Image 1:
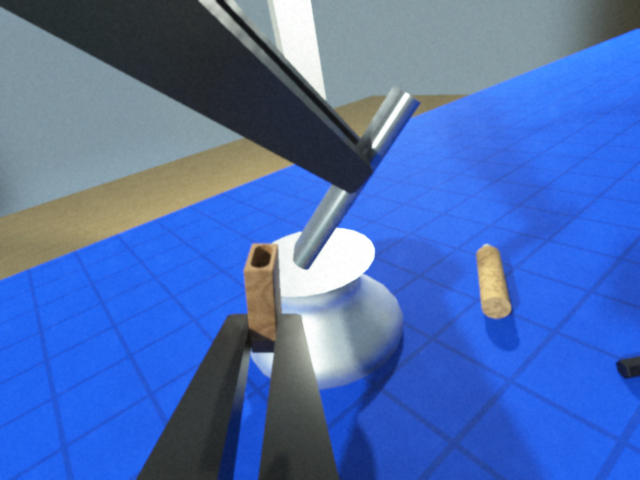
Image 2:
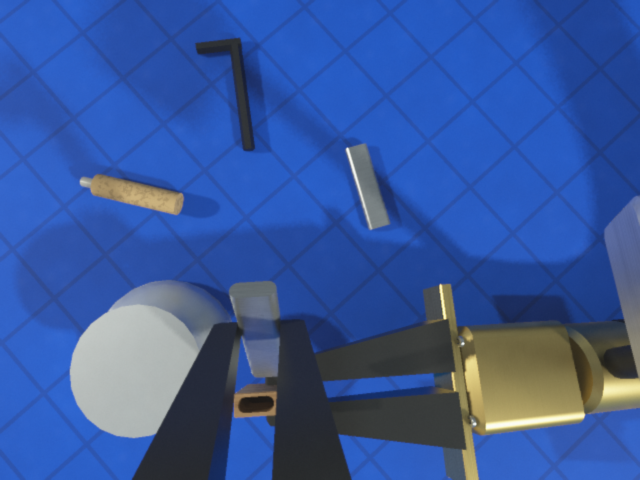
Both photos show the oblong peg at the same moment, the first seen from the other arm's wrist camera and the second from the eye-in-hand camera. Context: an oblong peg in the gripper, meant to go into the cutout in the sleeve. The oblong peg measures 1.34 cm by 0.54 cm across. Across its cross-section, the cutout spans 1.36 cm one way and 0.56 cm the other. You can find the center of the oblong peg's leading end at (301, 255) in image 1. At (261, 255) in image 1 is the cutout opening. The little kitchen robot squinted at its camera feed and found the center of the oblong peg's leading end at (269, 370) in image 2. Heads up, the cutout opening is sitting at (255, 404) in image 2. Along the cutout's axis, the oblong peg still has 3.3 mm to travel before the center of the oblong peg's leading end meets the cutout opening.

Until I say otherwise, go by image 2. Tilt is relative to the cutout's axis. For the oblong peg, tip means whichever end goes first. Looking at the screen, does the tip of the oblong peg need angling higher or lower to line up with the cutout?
Higher

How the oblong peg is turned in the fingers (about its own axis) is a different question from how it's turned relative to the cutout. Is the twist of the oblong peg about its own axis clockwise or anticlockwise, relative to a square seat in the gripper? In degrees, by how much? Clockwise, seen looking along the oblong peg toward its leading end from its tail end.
1 deg anticlockwise

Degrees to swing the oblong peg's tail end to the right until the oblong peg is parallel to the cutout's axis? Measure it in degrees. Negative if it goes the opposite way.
1

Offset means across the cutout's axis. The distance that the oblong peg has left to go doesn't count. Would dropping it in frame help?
Yes
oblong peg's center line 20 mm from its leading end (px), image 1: (339, 198)
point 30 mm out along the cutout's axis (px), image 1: (254, 156)
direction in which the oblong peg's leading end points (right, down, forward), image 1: [-0.50, 0.77, 0.40]
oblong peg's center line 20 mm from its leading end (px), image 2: (263, 342)
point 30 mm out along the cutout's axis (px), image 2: (242, 420)
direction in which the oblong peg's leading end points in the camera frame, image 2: [0.01, 0.70, 0.71]
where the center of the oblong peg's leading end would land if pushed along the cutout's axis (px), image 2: (270, 369)
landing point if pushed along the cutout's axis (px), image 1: (302, 266)

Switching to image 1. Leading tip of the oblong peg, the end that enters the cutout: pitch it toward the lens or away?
Toward the lens
